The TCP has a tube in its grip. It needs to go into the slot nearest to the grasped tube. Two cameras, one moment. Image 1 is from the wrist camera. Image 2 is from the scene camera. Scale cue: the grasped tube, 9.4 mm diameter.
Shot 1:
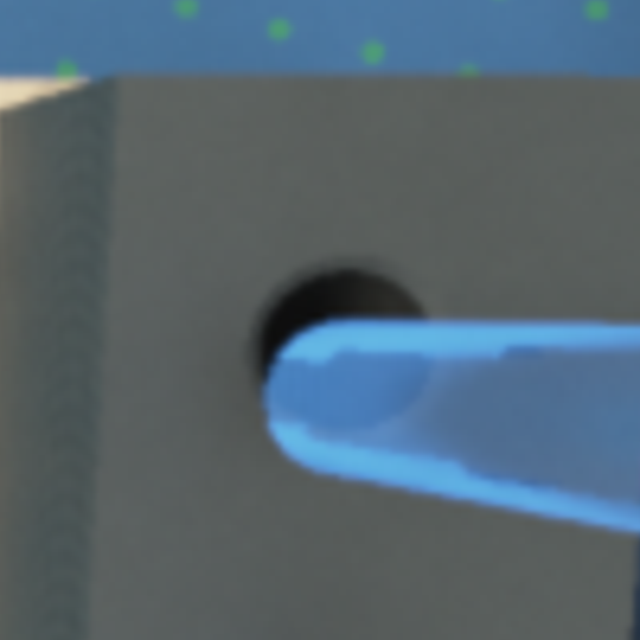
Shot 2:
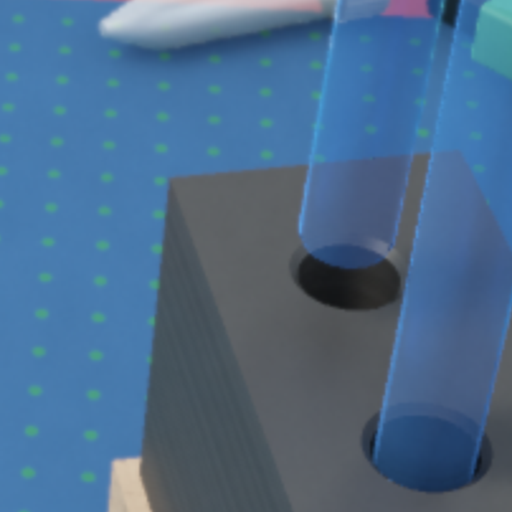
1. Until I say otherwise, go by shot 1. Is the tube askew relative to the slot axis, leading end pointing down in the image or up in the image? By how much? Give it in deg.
1° down
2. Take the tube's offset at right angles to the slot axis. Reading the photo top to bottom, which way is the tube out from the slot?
Toward the bottom
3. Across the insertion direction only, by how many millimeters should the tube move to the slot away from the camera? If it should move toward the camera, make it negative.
+1.7 mm
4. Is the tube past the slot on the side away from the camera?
No
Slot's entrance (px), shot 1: (350, 351)
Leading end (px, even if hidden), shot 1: (342, 397)
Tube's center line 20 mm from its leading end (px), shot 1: (470, 410)
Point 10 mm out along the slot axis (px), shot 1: (403, 357)
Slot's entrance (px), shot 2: (350, 270)
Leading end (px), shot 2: (345, 241)
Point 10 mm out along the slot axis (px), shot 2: (363, 193)
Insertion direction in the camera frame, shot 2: [0.01, 0.72, 0.70]
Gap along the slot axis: 6.4 mm
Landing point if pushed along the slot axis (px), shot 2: (337, 289)
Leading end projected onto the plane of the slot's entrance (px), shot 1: (311, 392)
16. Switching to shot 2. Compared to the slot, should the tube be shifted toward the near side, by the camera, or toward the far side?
Toward the far side, 3.3 mm.
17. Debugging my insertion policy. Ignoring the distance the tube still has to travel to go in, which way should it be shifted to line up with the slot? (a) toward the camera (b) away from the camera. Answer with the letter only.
b
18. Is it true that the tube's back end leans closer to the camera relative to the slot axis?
No
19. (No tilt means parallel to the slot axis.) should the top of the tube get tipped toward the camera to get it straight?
yes
